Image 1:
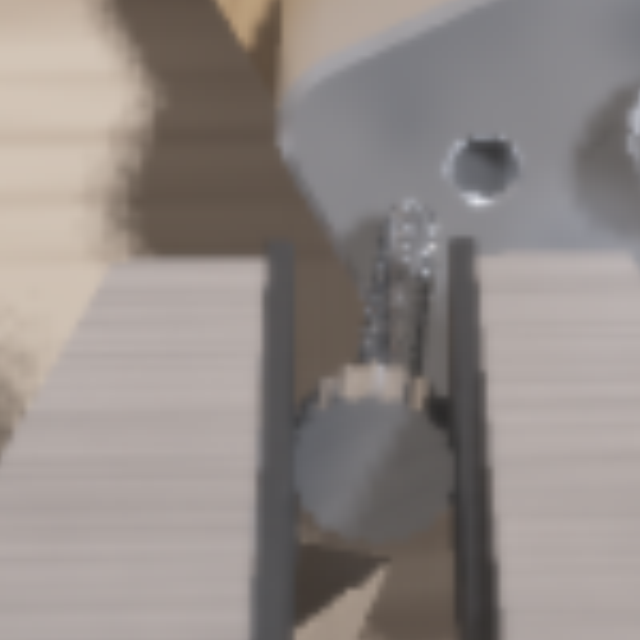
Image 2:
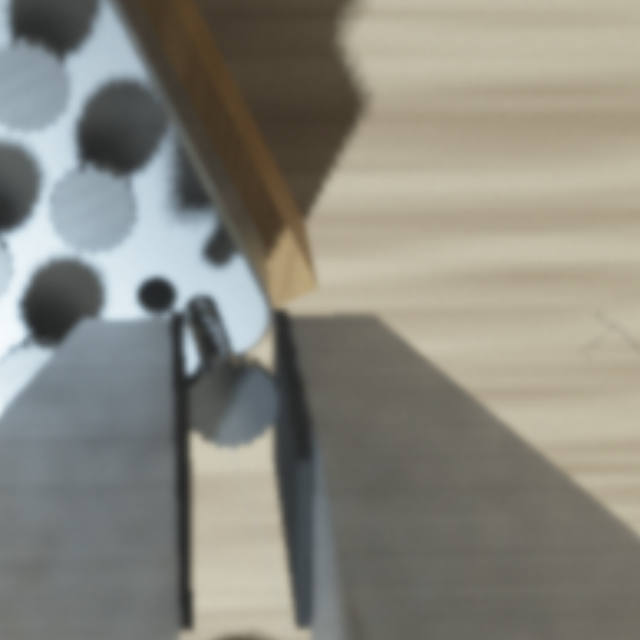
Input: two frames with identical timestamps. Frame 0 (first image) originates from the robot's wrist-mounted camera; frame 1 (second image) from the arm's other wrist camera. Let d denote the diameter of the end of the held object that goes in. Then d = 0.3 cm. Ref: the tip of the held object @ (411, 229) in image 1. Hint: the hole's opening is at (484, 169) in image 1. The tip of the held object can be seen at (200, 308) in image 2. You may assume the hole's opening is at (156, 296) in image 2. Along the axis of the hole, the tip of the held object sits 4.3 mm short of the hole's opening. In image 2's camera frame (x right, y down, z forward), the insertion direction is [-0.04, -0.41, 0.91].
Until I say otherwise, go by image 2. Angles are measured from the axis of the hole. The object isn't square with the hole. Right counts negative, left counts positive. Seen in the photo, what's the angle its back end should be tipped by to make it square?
6°
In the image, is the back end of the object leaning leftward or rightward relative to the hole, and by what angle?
Rightward, 6°
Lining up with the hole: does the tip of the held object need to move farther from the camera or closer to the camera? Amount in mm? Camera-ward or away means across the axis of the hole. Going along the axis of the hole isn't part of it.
Farther, 0.5 mm
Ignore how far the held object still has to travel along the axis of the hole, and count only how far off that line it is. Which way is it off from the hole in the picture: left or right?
Right
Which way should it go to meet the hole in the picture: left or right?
Left
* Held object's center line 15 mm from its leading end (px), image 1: (381, 416)
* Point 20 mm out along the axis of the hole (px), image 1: (503, 416)
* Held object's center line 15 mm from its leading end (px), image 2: (225, 384)
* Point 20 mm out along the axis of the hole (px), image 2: (157, 395)
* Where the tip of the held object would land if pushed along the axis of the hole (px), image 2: (199, 289)
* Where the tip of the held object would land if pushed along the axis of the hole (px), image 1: (409, 181)
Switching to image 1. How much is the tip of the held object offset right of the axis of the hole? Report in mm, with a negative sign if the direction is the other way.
-3.6
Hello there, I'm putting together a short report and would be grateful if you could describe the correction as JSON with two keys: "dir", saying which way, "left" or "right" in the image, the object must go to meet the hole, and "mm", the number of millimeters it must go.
{"dir": "right", "mm": 3.6}
